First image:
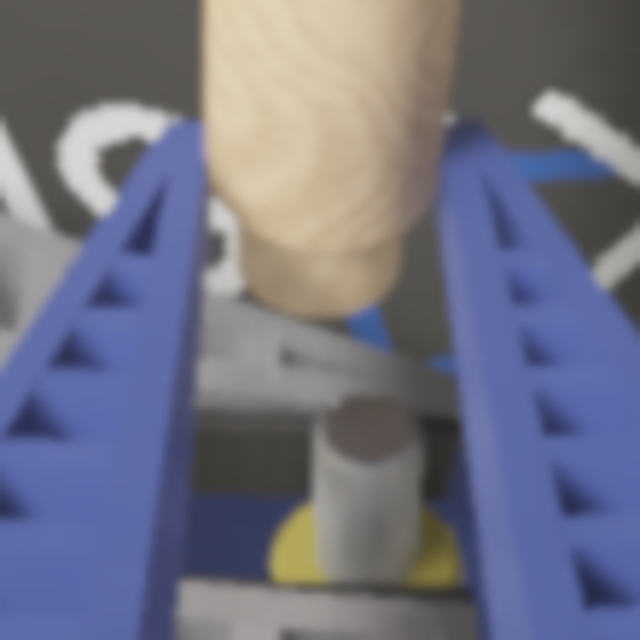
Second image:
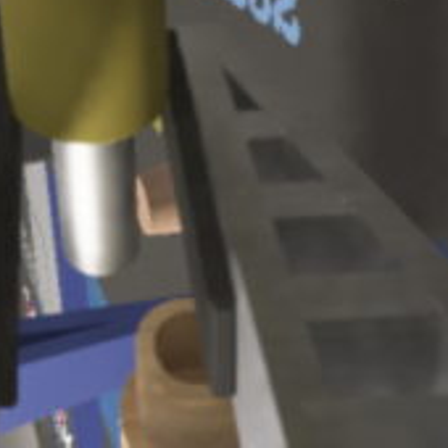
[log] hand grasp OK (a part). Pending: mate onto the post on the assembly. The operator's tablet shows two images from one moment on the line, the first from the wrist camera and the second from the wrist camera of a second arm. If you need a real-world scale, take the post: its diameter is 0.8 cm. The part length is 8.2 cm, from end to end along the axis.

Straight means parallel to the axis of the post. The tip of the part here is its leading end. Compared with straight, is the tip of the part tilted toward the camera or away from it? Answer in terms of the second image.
The tip is tilted 3° toward the camera.
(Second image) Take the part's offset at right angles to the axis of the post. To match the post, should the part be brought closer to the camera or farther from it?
Farther
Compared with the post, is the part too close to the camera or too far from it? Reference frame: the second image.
Too close
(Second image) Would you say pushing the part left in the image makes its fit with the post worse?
No
